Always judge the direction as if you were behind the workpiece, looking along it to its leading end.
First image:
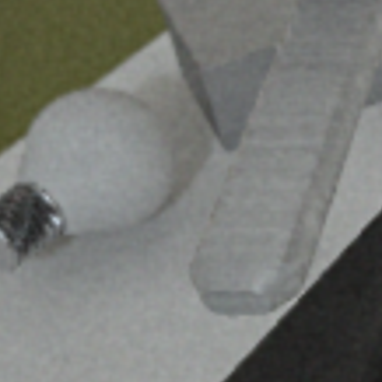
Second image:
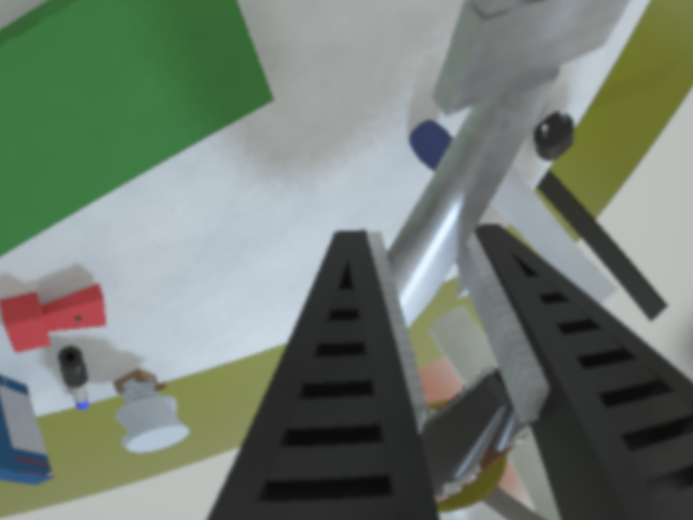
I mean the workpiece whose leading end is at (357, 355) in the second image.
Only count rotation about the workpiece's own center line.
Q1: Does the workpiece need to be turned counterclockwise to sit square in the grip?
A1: No

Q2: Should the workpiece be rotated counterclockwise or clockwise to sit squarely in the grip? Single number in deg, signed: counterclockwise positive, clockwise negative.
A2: -24

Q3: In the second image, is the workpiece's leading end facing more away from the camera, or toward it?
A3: Away
